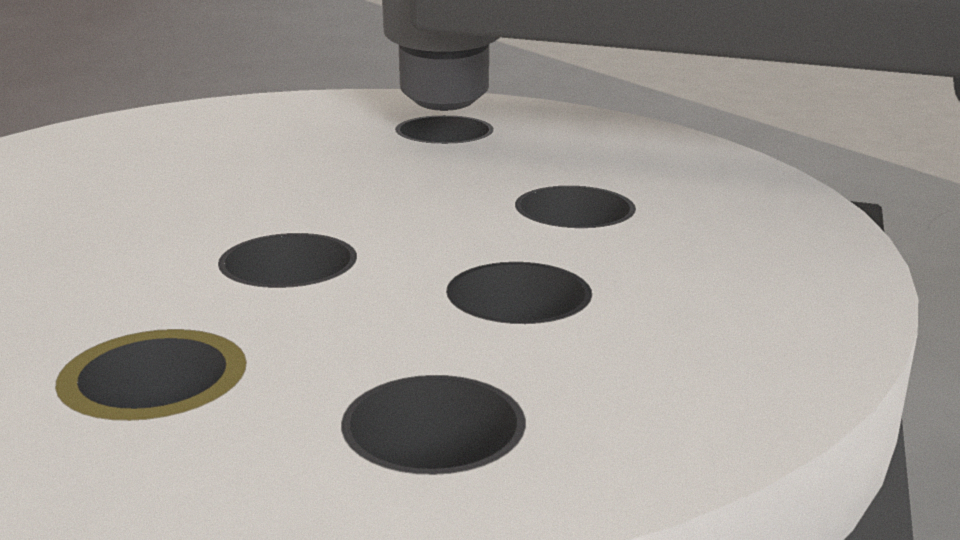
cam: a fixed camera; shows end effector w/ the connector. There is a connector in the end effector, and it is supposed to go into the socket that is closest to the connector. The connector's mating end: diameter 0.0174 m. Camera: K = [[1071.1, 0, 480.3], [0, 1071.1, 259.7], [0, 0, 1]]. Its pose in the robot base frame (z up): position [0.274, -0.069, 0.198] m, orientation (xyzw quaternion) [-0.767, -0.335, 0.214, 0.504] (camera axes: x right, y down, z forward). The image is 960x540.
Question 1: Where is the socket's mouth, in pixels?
(444, 129)
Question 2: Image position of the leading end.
(444, 98)
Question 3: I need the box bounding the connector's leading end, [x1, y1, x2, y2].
[413, 85, 475, 110]
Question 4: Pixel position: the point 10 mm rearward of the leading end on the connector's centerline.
(444, 49)
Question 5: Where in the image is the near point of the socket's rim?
(444, 142)
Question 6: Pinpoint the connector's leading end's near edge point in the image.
(444, 110)
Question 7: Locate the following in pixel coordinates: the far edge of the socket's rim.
(444, 116)
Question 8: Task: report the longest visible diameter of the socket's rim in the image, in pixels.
89
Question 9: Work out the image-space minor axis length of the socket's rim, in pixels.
25
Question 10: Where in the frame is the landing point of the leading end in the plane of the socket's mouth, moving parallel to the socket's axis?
(444, 136)
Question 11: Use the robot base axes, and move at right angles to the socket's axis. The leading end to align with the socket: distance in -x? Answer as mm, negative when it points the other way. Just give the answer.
3.9
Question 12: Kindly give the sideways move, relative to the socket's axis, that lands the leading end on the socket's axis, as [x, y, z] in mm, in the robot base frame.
[-3.9, 3.3, 0.0]
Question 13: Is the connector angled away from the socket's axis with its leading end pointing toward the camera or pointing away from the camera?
away
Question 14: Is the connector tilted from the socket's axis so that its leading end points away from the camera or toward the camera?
away
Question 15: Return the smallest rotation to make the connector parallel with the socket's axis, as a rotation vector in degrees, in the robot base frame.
[-6, -6, 0]
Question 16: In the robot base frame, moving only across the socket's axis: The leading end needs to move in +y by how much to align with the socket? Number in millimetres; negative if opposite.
3.3
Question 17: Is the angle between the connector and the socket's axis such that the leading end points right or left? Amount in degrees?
0 degrees
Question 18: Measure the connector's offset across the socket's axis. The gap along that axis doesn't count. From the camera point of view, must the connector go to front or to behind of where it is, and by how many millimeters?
To behind, 5.1 mm
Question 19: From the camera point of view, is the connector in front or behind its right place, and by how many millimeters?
In front, 5.1 mm
